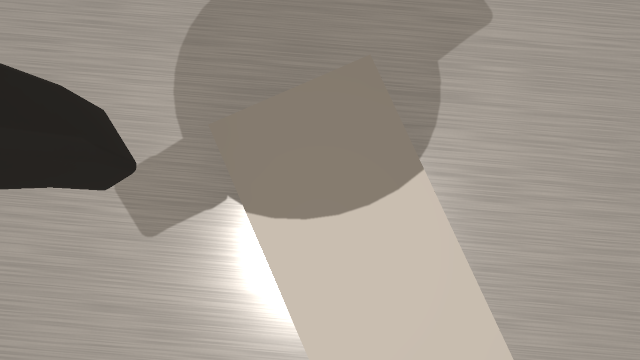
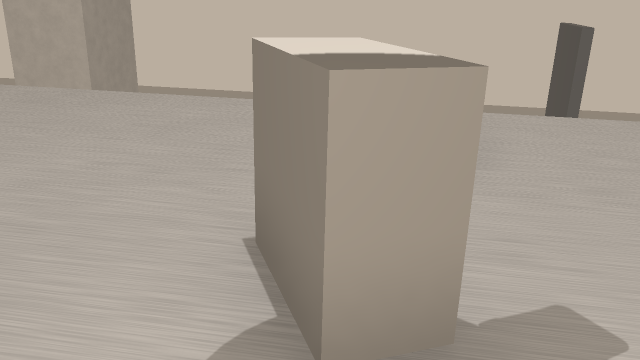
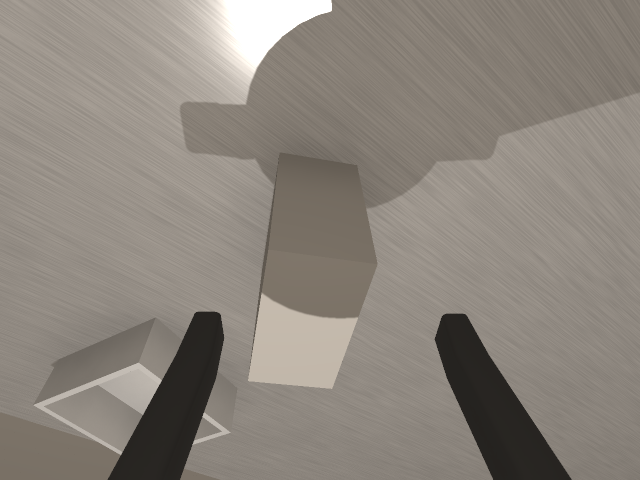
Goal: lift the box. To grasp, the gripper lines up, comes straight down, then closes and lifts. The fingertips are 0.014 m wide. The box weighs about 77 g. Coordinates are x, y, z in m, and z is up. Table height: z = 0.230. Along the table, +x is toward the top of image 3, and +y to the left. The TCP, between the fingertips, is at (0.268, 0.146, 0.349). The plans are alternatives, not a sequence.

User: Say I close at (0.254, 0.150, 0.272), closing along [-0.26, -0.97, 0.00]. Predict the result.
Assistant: It's held firmly, and lifts cleanly.

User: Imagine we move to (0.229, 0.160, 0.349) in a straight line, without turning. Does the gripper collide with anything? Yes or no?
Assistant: No

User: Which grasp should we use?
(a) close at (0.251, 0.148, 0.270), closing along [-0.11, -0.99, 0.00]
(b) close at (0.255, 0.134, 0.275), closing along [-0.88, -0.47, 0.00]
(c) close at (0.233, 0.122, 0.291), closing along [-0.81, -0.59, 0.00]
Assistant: (a)

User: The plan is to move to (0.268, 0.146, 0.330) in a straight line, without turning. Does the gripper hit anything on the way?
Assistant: No.

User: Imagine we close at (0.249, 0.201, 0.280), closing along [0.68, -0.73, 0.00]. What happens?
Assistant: A finger hits the box on the way in.

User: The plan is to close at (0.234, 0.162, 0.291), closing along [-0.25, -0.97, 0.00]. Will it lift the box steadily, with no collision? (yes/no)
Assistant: yes

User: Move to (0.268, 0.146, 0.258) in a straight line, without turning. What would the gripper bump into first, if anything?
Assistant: Nothing

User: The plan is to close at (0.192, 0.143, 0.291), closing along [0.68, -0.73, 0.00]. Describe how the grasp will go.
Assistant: It slips out as the fingers close.

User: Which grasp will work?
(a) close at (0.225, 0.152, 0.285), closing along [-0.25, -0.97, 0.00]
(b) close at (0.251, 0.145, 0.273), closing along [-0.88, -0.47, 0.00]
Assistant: (a)

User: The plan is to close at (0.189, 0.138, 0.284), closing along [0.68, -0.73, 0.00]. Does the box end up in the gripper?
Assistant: No.

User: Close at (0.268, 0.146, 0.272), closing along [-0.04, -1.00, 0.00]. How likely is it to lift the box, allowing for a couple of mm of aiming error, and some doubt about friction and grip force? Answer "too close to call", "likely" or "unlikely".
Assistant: too close to call
